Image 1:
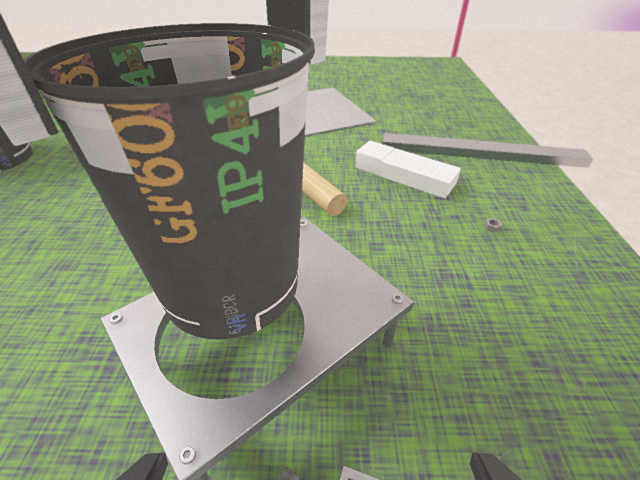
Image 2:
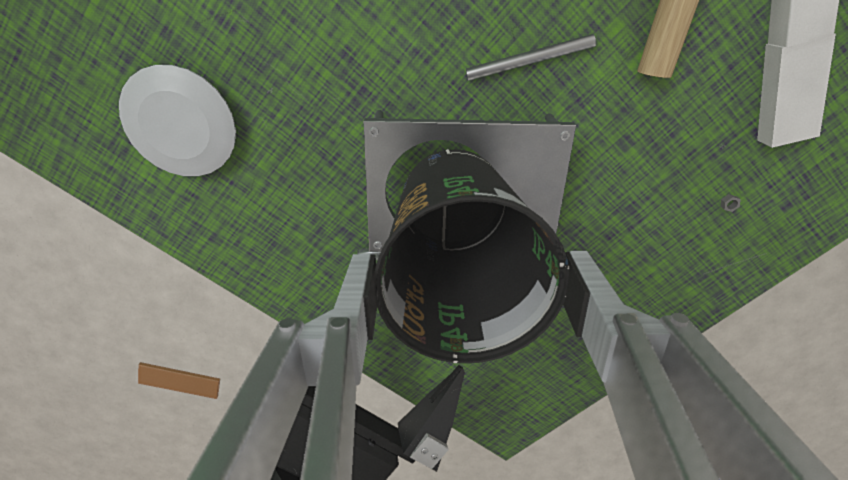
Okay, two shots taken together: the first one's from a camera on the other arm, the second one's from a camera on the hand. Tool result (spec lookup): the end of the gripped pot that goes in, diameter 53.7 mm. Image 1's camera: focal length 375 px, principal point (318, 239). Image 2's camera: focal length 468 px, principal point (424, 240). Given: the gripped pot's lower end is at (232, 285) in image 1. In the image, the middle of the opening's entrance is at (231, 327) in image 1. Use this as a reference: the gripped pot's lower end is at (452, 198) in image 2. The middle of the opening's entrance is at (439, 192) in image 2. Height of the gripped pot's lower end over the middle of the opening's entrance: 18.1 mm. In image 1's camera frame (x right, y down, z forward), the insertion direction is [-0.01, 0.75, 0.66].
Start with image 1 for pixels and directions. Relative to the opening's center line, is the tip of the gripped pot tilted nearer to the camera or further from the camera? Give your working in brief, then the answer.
If it were straight, the gripped pot would be seen about 43° from end-on
It's seen about 46° from end-on
Its back end leans 46 - 43 = 3° further from the camera, so its tip points nearer to the camera
Final answer: nearer
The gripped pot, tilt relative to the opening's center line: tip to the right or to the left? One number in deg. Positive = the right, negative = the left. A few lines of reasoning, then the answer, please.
Tip at (232, 285)
50 mm back along its center line: (208, 177)
If it were straight, that would be at (209, 181)
The difference has a component of 0.5 px to the left
At about 3.17 px/mm, that's 0.5 / 3.17 = 0.2 mm
Its back end leans asin(0.2 / 50) = 0° that way
Final answer: 0
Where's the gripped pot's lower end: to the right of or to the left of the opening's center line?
right
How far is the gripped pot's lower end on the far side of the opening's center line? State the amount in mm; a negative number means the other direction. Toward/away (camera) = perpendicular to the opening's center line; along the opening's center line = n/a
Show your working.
Image 1: tip at (232, 285), opening at (231, 327)
Image 2: tip at (452, 198), opening at (439, 192)
Let g be the gap along the axis, d the offset away from image 1's camera, and s the offset to the right in image 1
s ≈ 4.2 mm
In image 1 it looks 16.4 mm out along the axis: 0.6 g + 0.8 d - 0.02 s = 16.4
In image 2 it looks 3.4 mm out along the axis: 0.41 g - 0.82 d + 0.41 s = 3.4
Solving: g = 18.1 mm, d = 7.0 mm
Final answer: 7.0
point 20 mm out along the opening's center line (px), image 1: (223, 297)
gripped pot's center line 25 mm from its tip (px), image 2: (456, 217)
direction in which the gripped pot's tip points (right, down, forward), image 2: [-0.02, -0.45, 0.89]
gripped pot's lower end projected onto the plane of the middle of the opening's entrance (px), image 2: (450, 184)
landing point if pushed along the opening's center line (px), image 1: (238, 312)
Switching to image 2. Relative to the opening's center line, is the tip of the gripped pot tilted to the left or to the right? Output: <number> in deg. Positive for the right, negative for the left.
-1
